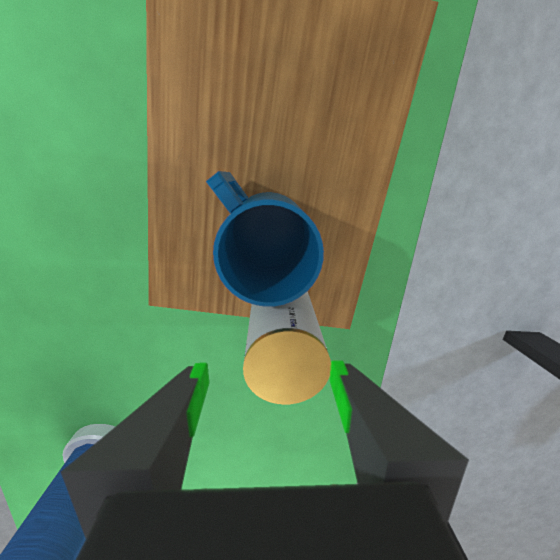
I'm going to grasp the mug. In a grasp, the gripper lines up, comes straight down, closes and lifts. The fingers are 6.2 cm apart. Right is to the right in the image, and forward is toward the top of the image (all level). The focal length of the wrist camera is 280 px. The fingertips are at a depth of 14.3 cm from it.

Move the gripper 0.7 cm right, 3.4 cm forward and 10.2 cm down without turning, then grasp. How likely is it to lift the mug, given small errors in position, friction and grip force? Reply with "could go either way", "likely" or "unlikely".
unlikely
